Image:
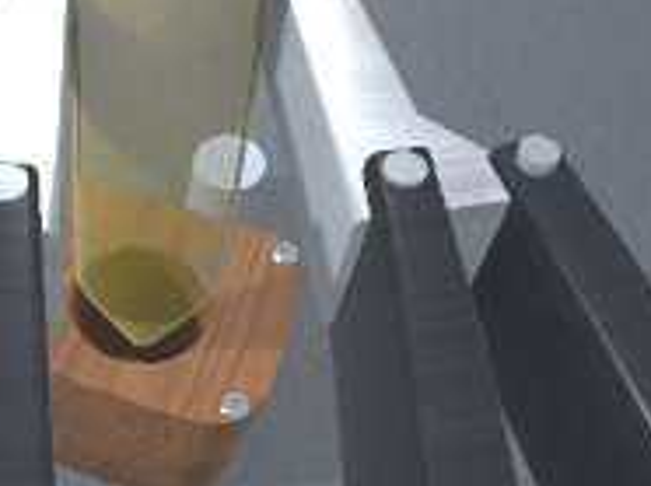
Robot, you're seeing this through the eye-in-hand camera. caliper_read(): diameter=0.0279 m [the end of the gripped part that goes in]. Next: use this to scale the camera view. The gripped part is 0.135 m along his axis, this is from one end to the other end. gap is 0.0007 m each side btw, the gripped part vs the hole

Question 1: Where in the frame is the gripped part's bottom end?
(143, 332)
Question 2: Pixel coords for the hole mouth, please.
(142, 303)
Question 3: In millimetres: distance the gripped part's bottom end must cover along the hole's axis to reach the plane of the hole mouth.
1 mm
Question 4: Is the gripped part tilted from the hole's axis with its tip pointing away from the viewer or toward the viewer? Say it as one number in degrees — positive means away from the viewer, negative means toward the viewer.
-5
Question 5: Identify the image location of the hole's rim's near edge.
(131, 361)
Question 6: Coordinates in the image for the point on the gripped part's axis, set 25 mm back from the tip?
(149, 264)
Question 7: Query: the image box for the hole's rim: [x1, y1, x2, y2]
[74, 248, 210, 362]
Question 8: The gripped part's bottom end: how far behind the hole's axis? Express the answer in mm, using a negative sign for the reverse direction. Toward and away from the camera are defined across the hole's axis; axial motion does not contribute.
-8
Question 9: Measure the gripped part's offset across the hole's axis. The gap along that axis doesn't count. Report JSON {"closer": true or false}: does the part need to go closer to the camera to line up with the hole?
{"closer": false}
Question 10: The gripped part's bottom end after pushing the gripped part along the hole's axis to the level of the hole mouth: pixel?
(142, 335)
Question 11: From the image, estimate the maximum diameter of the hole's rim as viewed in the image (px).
136
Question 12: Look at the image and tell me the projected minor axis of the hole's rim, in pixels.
113
